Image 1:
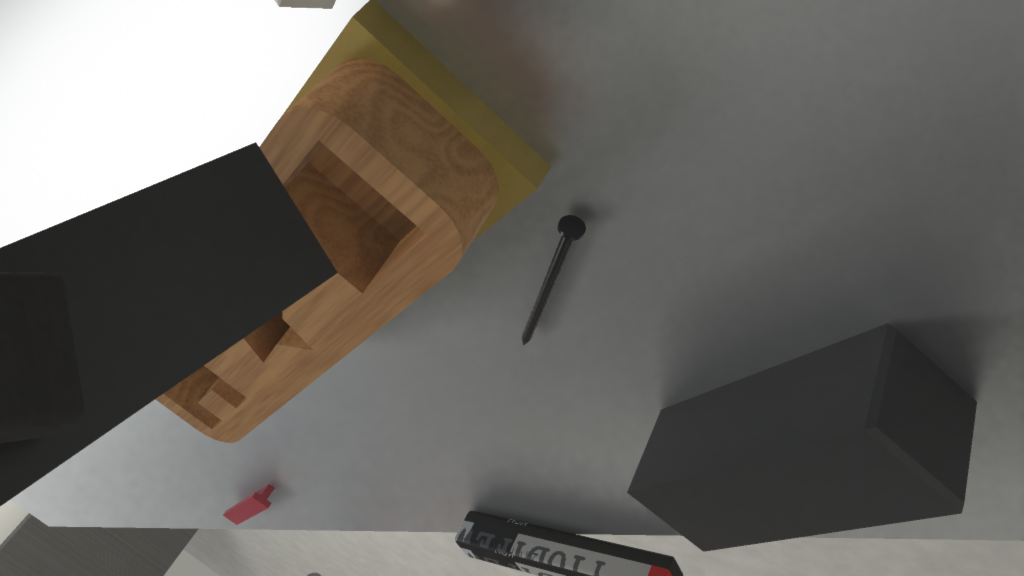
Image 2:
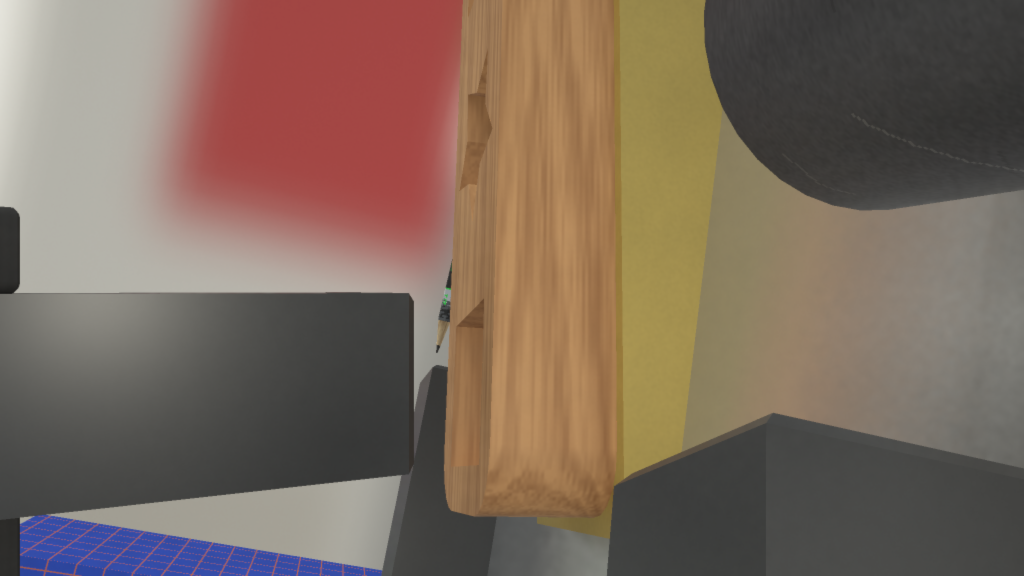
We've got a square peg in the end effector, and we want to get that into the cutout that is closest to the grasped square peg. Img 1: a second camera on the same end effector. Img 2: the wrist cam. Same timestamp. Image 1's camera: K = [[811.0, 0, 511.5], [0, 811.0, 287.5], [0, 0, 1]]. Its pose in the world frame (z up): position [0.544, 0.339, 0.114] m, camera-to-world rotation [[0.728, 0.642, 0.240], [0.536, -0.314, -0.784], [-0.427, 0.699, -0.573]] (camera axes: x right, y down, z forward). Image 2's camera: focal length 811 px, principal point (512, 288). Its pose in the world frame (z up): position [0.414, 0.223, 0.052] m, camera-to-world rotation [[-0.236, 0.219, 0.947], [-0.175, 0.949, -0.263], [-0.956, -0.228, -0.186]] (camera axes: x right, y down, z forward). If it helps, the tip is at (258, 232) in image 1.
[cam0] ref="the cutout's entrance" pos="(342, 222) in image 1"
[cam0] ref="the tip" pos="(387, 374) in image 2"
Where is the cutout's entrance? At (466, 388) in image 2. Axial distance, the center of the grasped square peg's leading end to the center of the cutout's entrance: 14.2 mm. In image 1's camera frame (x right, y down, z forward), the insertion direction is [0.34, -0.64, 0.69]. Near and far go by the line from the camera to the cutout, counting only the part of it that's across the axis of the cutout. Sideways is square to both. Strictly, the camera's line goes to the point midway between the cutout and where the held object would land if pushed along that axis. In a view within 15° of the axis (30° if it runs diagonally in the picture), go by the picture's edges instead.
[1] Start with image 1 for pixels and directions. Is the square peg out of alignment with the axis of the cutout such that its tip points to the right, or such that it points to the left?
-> Right
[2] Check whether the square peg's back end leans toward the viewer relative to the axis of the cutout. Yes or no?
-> Yes
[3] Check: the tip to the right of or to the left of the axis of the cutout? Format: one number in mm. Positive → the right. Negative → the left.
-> -10.1
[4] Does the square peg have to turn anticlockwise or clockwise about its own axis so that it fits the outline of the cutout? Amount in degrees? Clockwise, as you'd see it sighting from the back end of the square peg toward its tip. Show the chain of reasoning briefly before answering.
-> Across its tip, its midline runs from (221, 176) to (293, 287)
Matched to the cutout, that would run from (214, 182) to (300, 281)
So it's rolled about 12° clockwise
=> 12° anticlockwise
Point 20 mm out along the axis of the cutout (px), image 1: (286, 289)
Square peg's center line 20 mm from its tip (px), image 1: (173, 279)
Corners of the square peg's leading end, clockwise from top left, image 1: (186, 200), (260, 149), (333, 266), (255, 306)
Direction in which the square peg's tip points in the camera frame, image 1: [0.42, -0.42, 0.81]
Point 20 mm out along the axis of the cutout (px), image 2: (346, 382)
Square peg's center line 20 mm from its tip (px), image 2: (253, 381)
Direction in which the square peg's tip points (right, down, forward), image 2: [0.89, 0.00, 0.46]
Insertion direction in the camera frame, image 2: [0.97, 0.08, 0.22]
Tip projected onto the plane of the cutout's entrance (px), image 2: (478, 379)
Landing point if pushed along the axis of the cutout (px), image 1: (299, 188)
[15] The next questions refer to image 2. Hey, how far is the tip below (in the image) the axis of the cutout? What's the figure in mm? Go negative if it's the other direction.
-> -1.5
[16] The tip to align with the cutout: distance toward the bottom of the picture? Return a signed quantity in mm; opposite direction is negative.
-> 1.5
